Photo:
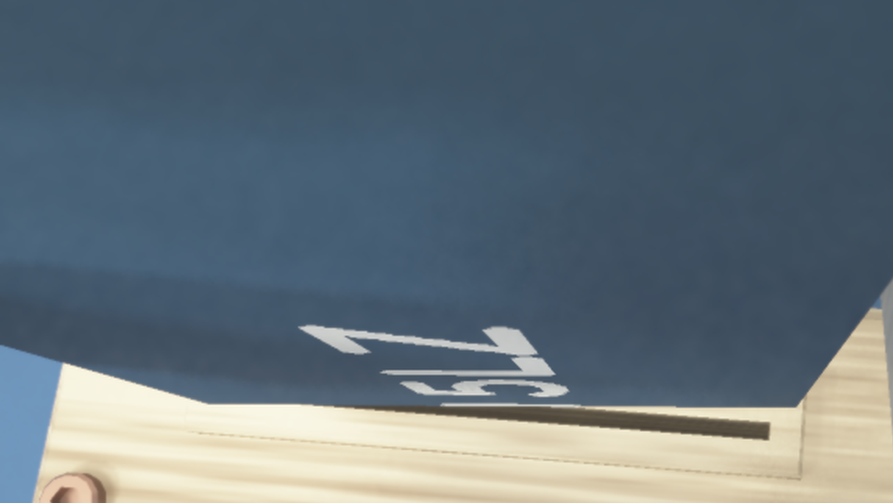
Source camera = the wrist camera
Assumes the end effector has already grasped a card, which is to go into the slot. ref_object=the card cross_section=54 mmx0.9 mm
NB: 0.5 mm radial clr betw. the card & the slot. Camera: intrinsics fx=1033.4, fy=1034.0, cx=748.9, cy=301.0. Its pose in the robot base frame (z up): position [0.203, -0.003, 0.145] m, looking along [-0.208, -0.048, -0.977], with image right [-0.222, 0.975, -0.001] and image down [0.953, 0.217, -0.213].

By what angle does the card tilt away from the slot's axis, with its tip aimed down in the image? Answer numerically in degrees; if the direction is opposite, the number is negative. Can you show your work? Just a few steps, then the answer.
Tip at [506, 401]
50 mm back along its center line: [313, 255]
If it were straight, that would be at [254, 271]
The difference has a component of 16.2 px up in the image
At about 21.28 px/mm, that's 16.2 / 21.28 = 0.8 mm
Its back end leans asin(0.8 / 50) = 1° that way, so its tip points down in the image
Final answer: 1
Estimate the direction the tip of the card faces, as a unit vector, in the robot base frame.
[0.03, -0.05, -1.00]
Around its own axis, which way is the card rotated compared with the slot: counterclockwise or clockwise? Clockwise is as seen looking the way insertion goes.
counterclockwise
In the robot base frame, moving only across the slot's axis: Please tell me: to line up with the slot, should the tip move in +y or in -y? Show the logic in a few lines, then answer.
Move right ≈ -2.7 mm, along [-0.22, 0.98, 0.00]
Move down in the image ≈ 0.1 mm, along [0.98, 0.22, 0.00]
y: -2.7 × 0.98 + 0.1 × 0.22 = -2.6 mm
Final answer: -y
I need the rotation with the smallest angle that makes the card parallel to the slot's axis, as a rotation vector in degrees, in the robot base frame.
[3, 2, 0]
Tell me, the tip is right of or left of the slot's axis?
right
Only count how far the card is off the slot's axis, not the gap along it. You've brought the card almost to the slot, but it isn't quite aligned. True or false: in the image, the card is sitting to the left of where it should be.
False
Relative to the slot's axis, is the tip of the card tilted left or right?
left
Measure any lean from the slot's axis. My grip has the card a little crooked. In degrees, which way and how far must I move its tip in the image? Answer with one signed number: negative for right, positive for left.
-3°
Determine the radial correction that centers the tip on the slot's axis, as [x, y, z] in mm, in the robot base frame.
[0.7, -2.7, 0.0]
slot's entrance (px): [494, 410]
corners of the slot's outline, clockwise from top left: [228, 380], [765, 421], [764, 440], [225, 399]
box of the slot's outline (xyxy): [225, 380, 765, 440]
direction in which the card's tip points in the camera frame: [-0.05, 0.23, 0.97]
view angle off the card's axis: 13°
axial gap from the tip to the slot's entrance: 6.8 mm
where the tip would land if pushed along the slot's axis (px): [522, 409]
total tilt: 3°
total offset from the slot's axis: 2.7 mm
